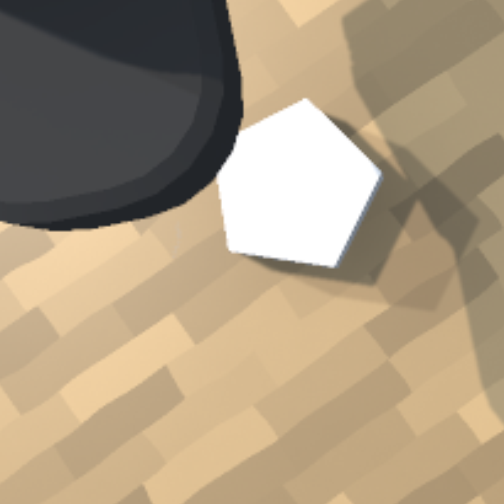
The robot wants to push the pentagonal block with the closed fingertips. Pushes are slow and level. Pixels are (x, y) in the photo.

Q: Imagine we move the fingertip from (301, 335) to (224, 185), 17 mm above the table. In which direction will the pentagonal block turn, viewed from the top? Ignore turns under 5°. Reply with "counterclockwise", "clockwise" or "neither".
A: clockwise
